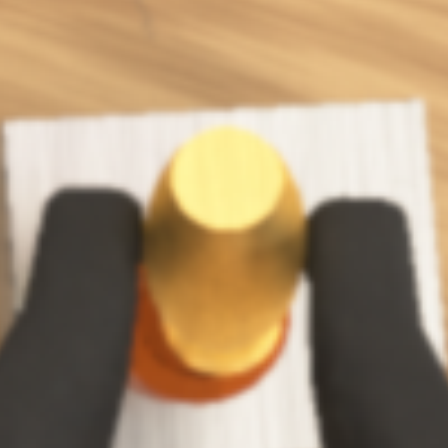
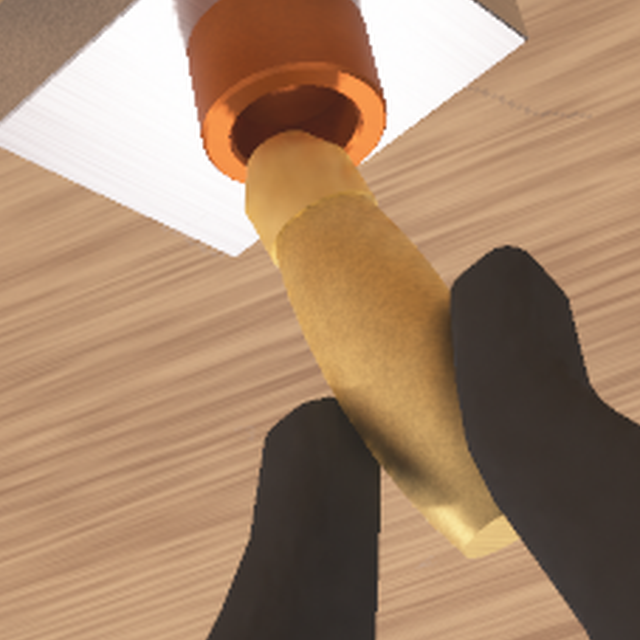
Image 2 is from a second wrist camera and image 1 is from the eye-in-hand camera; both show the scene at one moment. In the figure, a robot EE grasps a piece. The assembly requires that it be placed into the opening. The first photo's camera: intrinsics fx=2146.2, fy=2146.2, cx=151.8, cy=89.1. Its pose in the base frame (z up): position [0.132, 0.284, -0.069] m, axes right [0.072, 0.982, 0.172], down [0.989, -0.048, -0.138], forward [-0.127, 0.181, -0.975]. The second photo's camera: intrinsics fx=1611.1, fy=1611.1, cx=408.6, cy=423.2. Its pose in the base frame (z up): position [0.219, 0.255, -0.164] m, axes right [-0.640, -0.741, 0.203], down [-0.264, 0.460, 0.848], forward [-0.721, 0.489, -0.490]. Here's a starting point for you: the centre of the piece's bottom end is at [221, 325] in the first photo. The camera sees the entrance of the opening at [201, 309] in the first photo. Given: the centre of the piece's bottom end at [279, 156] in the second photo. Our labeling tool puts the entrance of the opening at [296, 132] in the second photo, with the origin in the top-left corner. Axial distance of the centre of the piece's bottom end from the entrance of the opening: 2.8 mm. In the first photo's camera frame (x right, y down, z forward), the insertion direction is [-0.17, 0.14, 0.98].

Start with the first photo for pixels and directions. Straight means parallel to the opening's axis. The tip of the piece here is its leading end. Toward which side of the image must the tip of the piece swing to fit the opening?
Left
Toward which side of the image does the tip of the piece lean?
Right
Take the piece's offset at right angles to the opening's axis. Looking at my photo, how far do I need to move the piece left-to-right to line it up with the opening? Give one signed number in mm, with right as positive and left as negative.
-1 mm
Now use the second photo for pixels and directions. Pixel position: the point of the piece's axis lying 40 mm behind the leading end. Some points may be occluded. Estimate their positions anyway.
[502, 523]
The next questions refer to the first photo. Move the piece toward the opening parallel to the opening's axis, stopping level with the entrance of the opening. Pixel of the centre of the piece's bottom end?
[215, 326]
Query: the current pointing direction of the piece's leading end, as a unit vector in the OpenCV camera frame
[0.02, 0.36, 0.93]
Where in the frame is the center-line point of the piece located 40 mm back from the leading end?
[227, 179]
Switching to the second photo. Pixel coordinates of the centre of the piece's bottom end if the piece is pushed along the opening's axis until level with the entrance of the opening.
[274, 132]
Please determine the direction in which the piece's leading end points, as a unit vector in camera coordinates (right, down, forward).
[-0.48, -0.80, 0.38]
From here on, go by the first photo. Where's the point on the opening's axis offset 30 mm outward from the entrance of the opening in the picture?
[277, 294]
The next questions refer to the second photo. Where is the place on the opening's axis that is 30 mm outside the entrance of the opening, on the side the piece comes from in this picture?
[358, 412]
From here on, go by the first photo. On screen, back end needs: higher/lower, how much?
Lower, 13°
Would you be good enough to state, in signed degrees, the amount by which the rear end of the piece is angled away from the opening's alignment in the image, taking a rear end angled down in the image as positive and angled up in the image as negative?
-13°
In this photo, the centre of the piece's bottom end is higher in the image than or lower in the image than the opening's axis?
Lower
